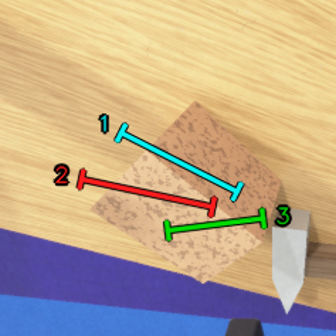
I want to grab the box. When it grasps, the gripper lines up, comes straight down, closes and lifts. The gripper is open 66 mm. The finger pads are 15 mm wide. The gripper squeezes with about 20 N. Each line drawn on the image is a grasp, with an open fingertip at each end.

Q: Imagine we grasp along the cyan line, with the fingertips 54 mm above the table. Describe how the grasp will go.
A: A finger hits the box on the way in.
